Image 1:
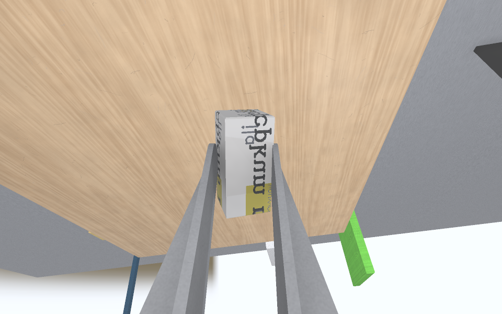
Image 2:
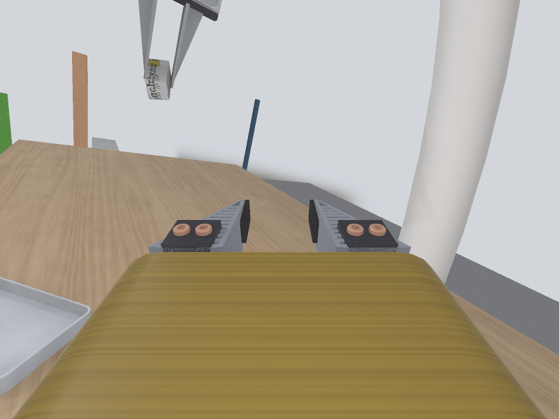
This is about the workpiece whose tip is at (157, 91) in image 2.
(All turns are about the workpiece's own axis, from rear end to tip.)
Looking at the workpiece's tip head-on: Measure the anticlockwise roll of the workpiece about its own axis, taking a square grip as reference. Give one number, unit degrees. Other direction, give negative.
18

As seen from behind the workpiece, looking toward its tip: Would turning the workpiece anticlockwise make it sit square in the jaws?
yes
